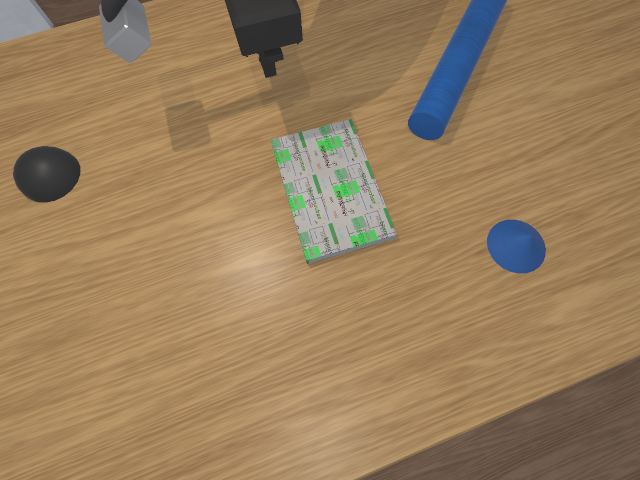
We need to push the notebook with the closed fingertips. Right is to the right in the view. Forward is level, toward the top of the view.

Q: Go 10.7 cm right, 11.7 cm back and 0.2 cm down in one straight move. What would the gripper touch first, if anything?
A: Nothing
